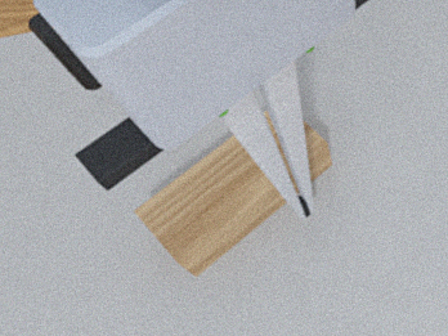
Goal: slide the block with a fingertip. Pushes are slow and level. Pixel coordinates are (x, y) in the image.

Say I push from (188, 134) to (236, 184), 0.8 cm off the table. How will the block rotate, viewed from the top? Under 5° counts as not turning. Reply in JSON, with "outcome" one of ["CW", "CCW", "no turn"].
{"outcome": "no turn"}
